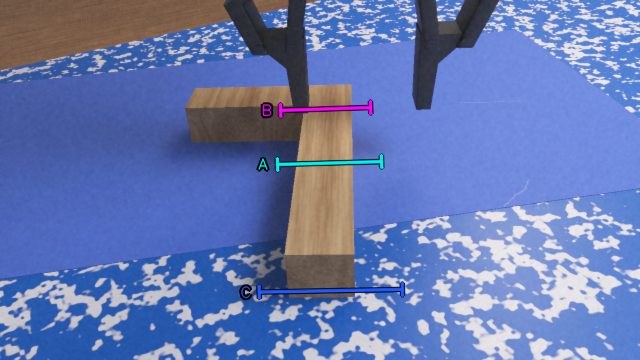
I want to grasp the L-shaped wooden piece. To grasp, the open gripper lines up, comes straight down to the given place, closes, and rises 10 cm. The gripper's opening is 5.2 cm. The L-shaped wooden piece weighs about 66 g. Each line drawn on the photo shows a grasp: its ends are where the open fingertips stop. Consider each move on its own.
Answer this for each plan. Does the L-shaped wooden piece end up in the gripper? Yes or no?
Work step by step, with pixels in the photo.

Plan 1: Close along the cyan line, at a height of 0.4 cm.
Open fingertips: (277, 164) and (381, 161)
Way in: clear.
The fingers overlap it by 1.7 cm from their tips.
Width at the pads: 2.4 cm
Once gripped, the pads press on it head-on.
Weight: about 66 g
Center of mass: (299, 150), 1.4 cm horizontally from the middle of where it's gripped
The pads can hold that.
Answer: Yes

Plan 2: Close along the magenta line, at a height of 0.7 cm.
Open fingertips: (280, 110) and (370, 107)
Way in: a finger hits the L-shaped wooden piece at (264, 94).
Answer: No
